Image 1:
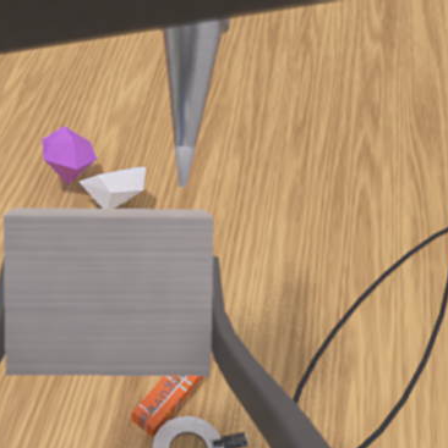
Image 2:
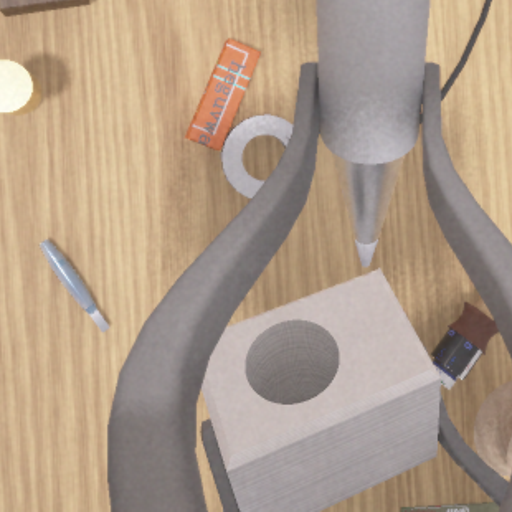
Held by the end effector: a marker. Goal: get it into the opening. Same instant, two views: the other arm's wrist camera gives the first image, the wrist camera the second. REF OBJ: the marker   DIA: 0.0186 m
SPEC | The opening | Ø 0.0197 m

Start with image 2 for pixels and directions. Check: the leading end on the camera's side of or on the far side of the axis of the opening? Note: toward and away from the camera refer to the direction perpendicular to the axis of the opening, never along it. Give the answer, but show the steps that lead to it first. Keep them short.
Image 2: leading end at (365, 263), opening at (292, 360)
Image 1: leading end at (182, 187), opening at (96, 211)
Let g be the gap along the axis, d the offset away from image 2's camera, and s the offset to the right in image 2
s ≈ 17.8 mm
In image 2 it looks 16.5 mm out along the axis: 0.53 g + 0.84 d - 0.08 s = 16.5
In image 1 it looks 6.6 mm out along the axis: 1.0 g - 0.04 d + 0.02 s = 6.6
Solving: g = 6.9 mm, d = 17.0 mm
=> far side
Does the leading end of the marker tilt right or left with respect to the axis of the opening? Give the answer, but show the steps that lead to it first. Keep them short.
Leading end at (365, 263)
50 mm back along its center line: (370, 90)
If it were straight, that would be at (355, 90)
The difference has a component of 15.0 px right
At about 5.57 px/mm, that's 15.0 / 5.57 = 2.7 mm
Its rear end leans asin(2.7 / 50) = 3° that way, so its leading end points left
=> left
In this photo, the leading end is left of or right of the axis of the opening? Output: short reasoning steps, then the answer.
Leading end at (365, 263), opening at (292, 360)
Gap along the axis ≈ 7.1 mm
Pushed straight in, it lands at (366, 283)
Its miss has a component of 82.3 px right
Scale that way ≈ 4.62 px/mm
Offset = 82.3 / 4.62 = 17.8 mm
=> right
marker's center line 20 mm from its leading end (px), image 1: (187, 109)
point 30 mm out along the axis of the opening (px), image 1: (96, 85)
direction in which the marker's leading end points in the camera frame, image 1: [-0.06, 0.99, 0.11]
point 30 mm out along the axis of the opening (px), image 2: (276, 272)
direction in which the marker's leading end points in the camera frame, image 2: [-0.04, 0.75, 0.66]
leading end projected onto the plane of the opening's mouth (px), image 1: (182, 214)
